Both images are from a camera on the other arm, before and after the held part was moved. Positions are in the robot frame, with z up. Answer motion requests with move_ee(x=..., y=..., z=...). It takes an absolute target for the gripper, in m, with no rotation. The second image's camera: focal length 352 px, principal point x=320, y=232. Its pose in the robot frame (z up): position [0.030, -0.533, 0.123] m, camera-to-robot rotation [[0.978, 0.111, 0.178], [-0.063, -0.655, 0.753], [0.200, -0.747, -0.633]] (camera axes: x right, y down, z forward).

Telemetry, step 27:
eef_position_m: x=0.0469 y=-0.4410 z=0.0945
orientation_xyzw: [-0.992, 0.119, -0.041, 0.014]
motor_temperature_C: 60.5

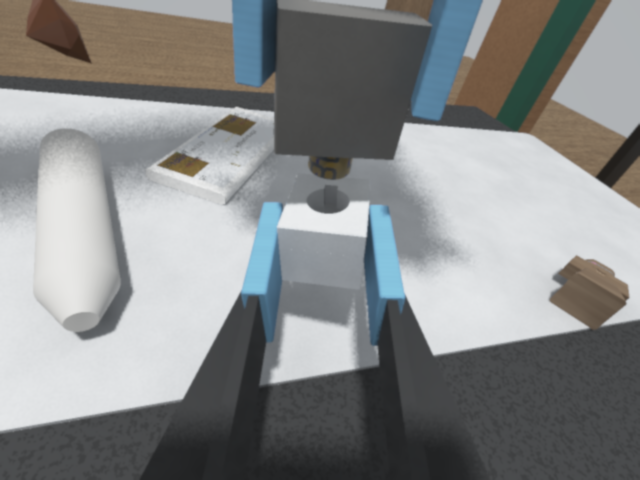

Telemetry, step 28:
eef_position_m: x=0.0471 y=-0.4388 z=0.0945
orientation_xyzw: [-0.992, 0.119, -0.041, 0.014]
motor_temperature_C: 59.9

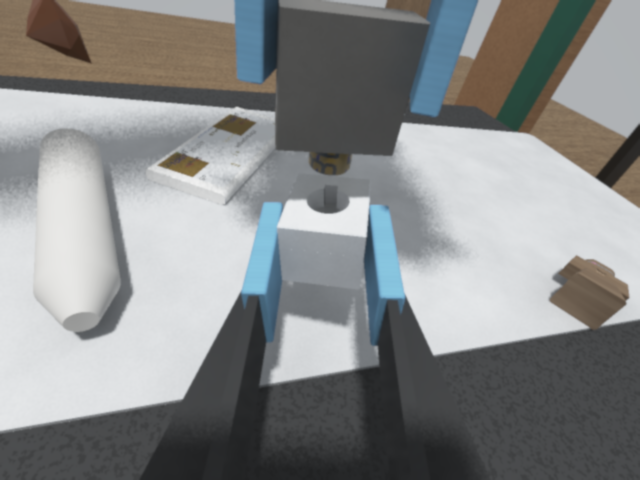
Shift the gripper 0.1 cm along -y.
move_ee(x=0.0471, y=-0.4398, z=0.0945)
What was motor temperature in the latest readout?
59.9 C
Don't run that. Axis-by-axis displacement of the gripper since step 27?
x=0.0002 y=0.0022 z=0.0000
